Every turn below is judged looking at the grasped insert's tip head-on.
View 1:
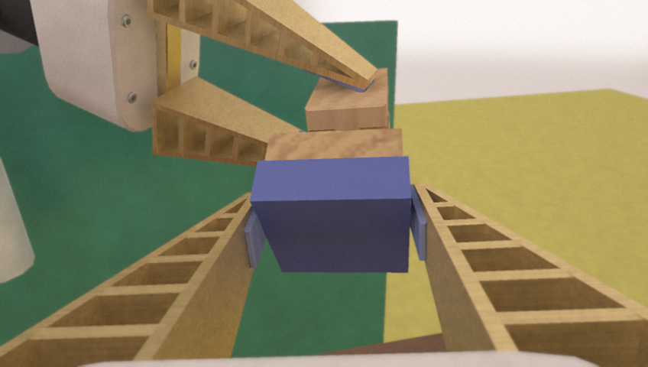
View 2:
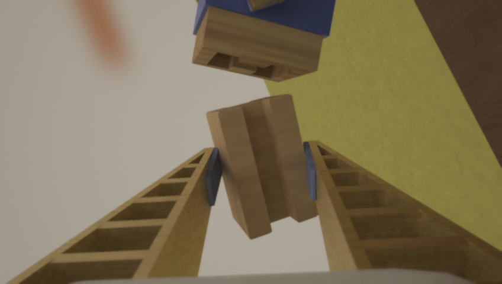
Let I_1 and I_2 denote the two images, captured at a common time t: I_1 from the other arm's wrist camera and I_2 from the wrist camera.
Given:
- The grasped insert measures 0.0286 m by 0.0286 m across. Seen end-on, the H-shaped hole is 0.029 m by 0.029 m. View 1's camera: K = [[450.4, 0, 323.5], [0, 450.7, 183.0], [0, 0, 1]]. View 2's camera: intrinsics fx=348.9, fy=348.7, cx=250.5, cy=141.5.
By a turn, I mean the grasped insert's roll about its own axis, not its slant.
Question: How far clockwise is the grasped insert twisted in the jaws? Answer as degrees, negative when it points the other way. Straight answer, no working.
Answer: -20

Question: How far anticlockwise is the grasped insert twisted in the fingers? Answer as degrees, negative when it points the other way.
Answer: 20
